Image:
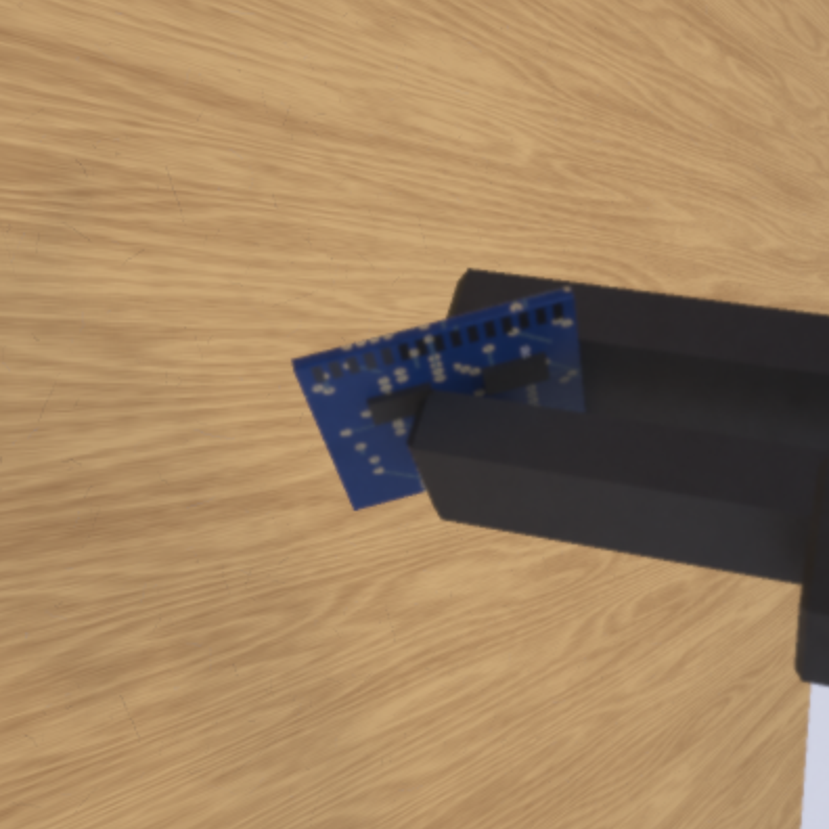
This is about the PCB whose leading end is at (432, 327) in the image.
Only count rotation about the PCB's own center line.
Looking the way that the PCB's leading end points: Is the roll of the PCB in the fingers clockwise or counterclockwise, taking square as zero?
clockwise
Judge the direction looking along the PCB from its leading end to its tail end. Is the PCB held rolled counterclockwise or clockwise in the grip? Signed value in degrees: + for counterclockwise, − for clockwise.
28.2
